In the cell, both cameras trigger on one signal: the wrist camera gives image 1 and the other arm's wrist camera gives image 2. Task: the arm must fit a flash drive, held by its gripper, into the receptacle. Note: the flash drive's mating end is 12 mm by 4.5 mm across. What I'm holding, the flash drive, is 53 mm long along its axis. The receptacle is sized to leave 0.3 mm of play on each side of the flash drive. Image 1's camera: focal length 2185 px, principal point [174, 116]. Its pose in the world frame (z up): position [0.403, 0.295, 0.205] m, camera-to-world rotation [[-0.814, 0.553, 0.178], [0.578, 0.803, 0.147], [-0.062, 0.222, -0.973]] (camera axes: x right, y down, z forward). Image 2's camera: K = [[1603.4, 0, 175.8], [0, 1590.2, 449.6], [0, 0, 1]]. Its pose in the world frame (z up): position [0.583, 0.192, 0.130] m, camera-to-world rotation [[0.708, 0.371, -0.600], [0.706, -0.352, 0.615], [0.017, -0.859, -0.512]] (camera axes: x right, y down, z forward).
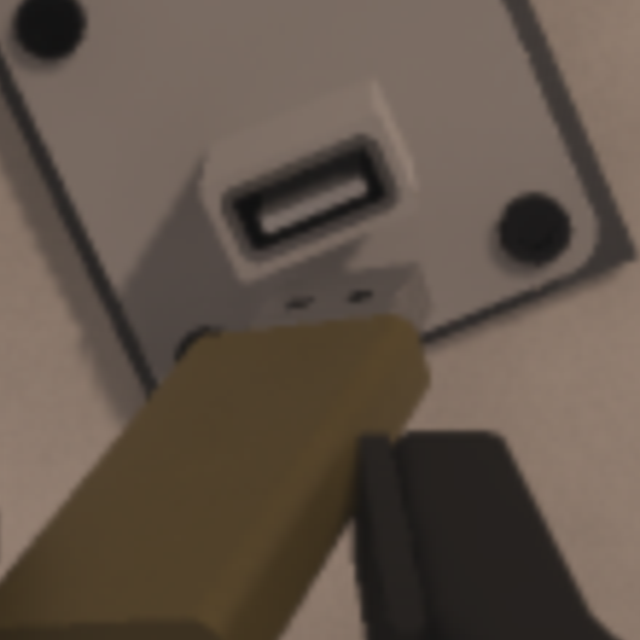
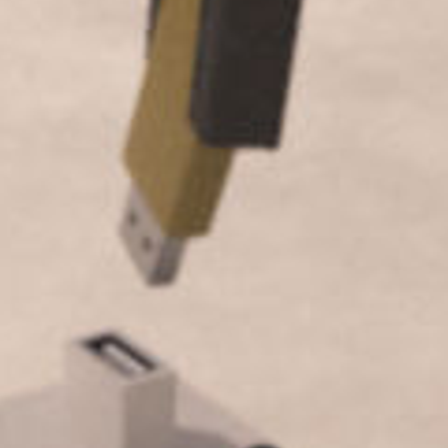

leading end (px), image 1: [358, 294]
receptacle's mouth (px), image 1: [309, 199]
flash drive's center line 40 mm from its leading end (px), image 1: [171, 561]
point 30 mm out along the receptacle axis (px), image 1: [308, 306]
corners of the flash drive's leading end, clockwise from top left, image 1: [283, 278], [420, 260], [435, 311], [299, 327]
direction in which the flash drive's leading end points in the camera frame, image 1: [0.38, -0.36, 0.85]
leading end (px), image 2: [145, 259]
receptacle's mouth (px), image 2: [119, 354]
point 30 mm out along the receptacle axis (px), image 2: [119, 161]
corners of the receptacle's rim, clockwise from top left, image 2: [81, 342], [111, 334], [157, 367], [127, 376]
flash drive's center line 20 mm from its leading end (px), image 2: [177, 151]
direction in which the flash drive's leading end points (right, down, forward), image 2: [-0.23, 0.65, 0.72]
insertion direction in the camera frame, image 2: [-0.02, 0.86, 0.51]
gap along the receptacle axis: 13.2 mm
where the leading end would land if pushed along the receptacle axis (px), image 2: [144, 340]
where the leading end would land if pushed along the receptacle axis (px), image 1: [355, 248]
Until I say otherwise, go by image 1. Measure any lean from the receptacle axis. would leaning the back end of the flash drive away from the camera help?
no
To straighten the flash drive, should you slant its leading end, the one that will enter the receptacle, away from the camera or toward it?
away
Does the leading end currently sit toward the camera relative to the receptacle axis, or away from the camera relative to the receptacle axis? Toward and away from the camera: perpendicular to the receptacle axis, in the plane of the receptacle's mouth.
away
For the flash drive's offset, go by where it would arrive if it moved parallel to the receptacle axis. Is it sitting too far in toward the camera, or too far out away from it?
Too far out away from it
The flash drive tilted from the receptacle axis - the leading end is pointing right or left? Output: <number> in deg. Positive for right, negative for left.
+19
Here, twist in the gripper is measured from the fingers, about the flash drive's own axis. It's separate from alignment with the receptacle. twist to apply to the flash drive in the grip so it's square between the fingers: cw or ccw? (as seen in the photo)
cw
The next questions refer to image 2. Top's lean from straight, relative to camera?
17° toward the camera.
